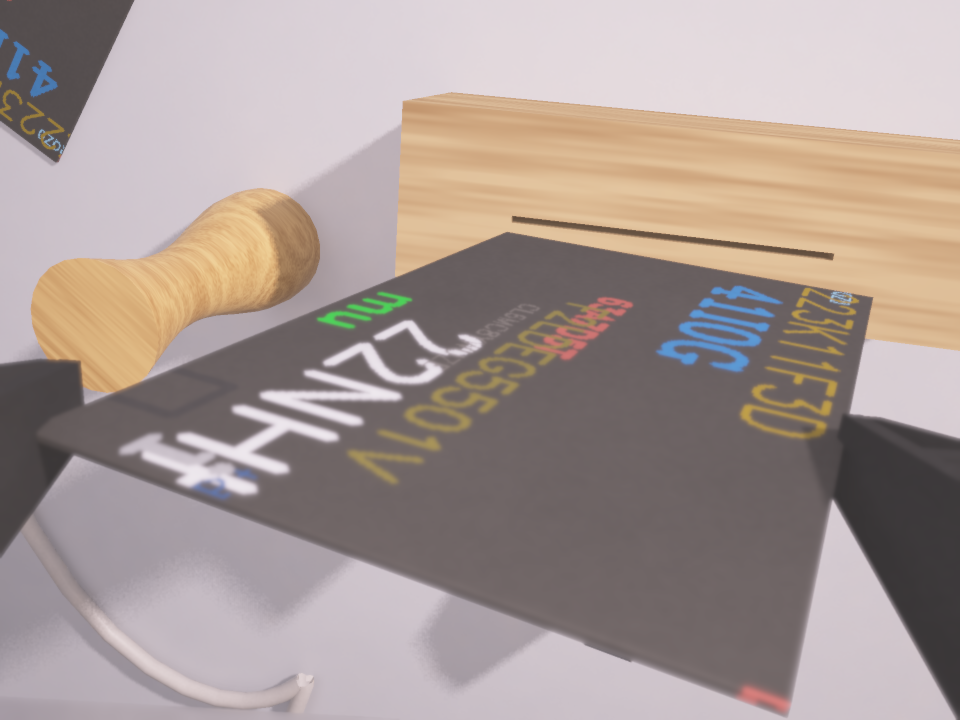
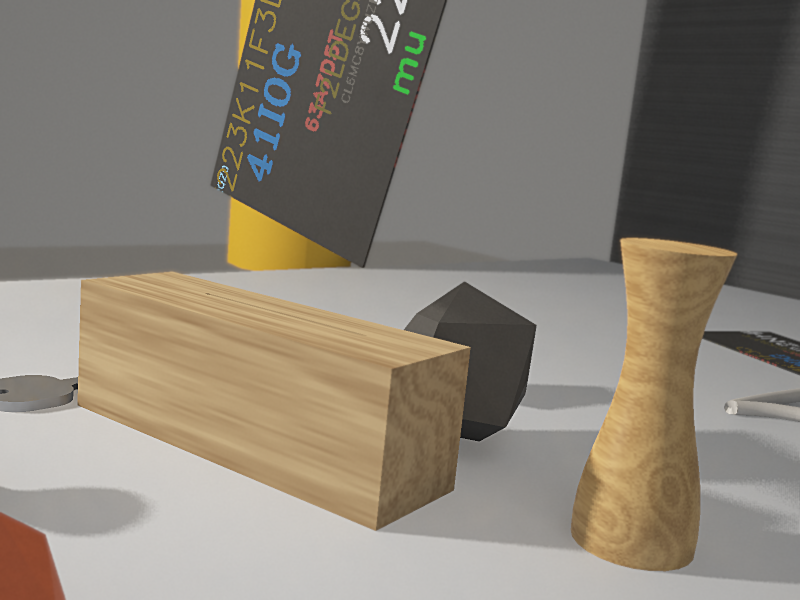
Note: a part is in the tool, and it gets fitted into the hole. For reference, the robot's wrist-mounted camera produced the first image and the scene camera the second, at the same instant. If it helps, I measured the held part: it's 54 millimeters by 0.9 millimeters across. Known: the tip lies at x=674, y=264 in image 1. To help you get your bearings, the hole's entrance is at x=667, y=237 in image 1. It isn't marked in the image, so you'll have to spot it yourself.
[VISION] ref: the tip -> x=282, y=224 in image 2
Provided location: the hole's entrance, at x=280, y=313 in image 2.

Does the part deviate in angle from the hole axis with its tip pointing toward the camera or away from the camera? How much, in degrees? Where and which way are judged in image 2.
away, 9°
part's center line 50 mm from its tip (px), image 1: x=548, y=367
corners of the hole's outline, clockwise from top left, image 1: x=517, y=216, x=827, y=252, x=826, y=259, x=517, y=223
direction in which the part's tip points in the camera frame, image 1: [0.44, -0.30, 0.85]
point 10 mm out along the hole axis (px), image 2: x=283, y=274
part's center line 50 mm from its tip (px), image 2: x=338, y=21
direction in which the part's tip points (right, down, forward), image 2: [-0.30, 0.90, 0.31]
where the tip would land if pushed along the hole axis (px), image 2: x=276, y=312
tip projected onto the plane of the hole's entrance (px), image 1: x=674, y=234
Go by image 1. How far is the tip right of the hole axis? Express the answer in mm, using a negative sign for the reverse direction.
1.1
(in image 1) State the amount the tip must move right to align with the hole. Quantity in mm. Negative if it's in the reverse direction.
-1.1
